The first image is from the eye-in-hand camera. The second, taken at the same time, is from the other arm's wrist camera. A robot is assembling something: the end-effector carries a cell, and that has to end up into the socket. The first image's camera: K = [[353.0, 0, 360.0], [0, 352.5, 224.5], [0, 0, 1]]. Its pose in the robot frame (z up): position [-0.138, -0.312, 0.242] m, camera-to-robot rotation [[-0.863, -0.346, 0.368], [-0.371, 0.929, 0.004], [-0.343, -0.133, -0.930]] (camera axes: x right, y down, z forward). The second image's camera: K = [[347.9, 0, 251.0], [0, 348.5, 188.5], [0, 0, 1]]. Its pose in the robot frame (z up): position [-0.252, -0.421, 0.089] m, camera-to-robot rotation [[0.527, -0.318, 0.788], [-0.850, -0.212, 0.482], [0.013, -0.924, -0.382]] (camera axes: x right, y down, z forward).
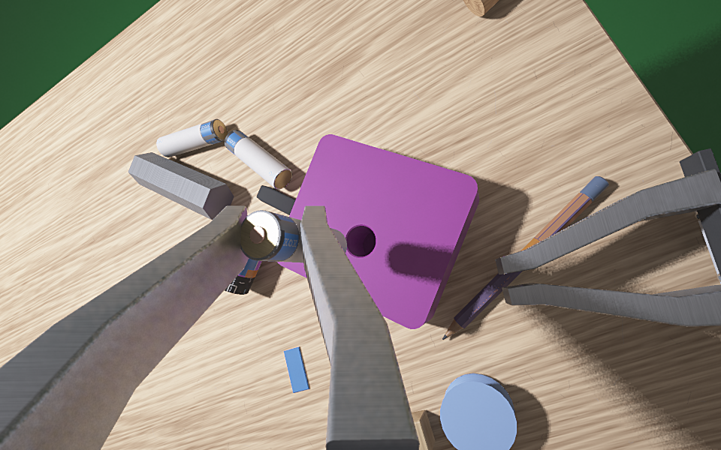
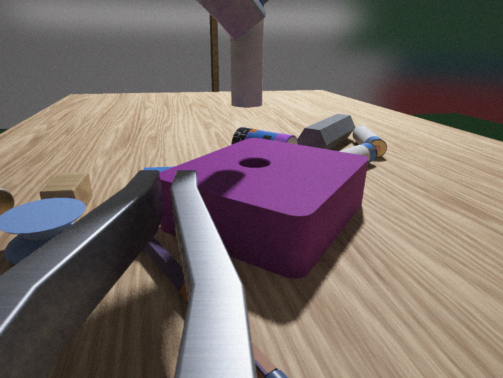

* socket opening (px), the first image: (360, 241)
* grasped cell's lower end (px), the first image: (331, 246)
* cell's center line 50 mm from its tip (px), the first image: (285, 239)
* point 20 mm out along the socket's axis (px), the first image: (349, 238)
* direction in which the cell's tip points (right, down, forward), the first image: [0.35, 0.12, 0.93]
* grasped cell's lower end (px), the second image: (246, 105)
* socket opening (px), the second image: (254, 162)
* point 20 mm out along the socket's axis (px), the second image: (254, 134)
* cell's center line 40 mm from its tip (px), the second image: (246, 41)
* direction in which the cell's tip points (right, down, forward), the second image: [0.00, 0.93, 0.38]
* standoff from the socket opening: 3.9 cm
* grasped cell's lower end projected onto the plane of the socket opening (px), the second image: (246, 159)
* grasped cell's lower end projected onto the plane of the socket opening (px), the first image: (354, 250)
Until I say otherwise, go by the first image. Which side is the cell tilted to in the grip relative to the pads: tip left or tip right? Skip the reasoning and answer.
right
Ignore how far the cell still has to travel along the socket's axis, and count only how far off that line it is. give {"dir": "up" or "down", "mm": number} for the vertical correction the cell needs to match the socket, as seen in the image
{"dir": "up", "mm": 7}
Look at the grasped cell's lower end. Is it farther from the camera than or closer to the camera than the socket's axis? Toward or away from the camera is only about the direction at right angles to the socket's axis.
farther
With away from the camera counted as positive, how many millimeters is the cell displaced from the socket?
3 mm
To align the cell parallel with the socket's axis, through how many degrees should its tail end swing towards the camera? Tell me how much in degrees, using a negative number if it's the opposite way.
0
